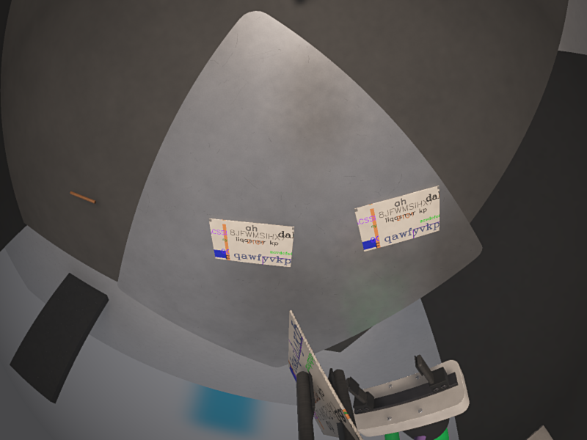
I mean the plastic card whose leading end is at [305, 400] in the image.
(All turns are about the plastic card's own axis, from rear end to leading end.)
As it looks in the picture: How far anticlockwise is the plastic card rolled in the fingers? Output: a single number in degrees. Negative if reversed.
22.8
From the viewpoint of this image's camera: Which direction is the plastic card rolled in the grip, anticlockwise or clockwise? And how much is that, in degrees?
22.8° anticlockwise
